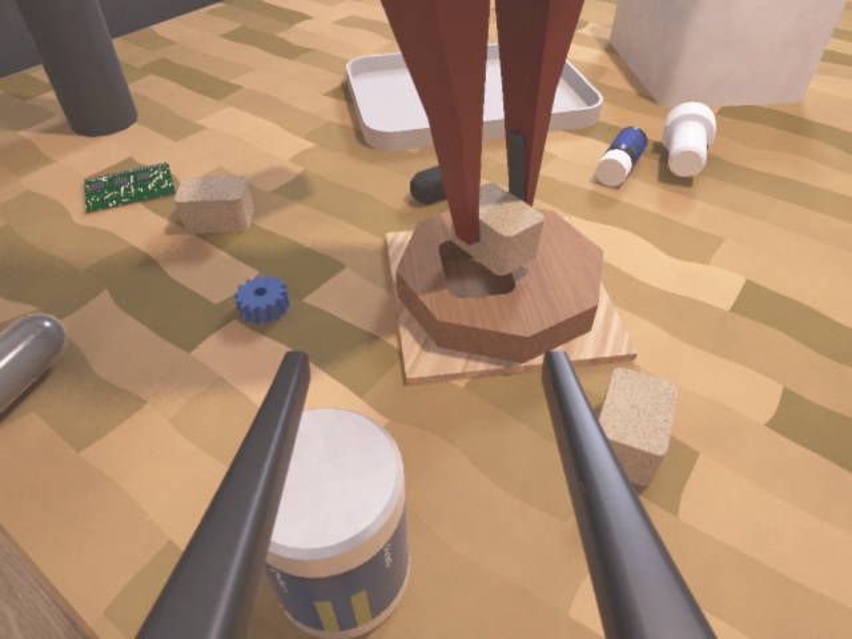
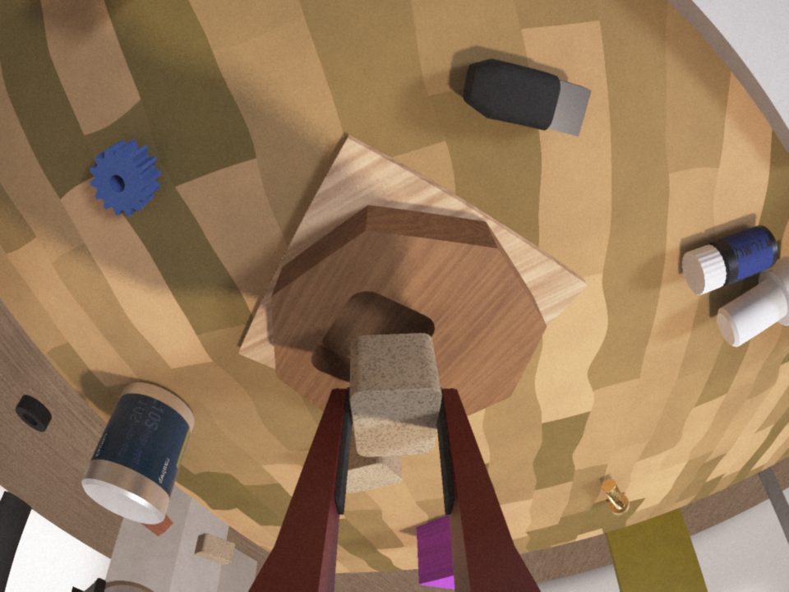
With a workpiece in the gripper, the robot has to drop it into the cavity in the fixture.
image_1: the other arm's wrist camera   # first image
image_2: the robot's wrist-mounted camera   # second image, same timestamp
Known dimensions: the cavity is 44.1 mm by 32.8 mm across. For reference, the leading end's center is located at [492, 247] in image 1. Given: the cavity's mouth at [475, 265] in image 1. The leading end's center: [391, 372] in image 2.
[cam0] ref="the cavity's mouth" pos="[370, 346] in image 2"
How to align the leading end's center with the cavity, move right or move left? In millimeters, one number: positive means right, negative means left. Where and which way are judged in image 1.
-7.6

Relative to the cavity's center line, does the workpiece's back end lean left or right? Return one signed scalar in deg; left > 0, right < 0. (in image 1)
-3

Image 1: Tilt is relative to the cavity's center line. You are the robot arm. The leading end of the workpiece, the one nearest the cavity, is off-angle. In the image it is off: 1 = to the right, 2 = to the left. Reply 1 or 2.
2

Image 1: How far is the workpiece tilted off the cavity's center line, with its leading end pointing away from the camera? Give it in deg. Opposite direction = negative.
-1

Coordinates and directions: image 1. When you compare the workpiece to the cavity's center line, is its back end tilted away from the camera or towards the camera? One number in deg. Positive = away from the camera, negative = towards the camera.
1

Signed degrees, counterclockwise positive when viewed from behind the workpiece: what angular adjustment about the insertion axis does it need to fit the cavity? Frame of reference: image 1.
-31

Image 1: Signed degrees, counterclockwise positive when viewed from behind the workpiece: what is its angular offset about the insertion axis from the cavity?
+31
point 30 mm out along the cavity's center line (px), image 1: [479, 216]
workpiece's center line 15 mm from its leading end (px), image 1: [496, 221]
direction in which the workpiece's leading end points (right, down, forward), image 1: [-0.04, 0.71, 0.70]
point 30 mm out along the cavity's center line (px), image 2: [367, 413]
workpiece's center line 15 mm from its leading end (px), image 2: [394, 407]
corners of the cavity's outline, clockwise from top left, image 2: [358, 284], [443, 323], [379, 393], [305, 365]
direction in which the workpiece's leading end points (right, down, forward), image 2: [-0.06, -0.63, 0.78]
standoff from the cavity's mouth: 10.0 mm
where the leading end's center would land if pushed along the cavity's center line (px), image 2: [391, 352]
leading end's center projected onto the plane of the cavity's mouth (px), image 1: [491, 262]
